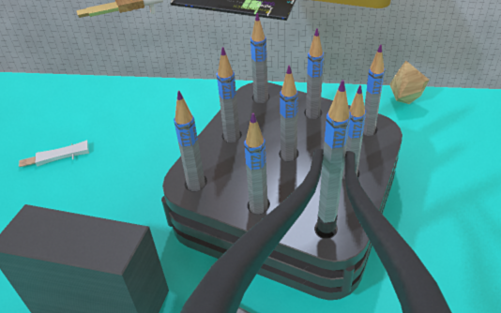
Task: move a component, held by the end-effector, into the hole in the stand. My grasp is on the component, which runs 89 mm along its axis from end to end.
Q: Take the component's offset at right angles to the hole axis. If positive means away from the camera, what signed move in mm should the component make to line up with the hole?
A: +3.0 mm
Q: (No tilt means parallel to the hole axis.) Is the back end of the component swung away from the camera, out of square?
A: No
